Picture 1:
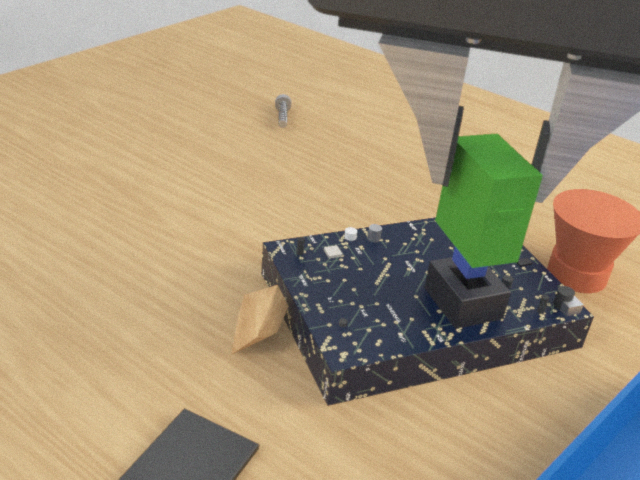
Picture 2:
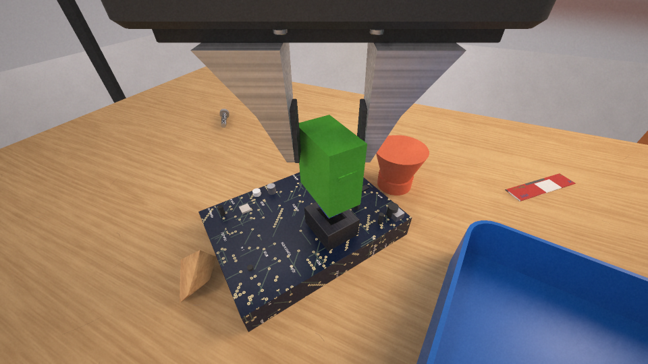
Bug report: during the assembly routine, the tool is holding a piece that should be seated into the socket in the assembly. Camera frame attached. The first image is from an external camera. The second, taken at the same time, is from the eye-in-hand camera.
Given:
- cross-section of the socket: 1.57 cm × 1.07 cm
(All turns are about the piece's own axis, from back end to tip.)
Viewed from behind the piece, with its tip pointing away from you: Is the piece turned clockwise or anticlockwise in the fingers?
Anticlockwise
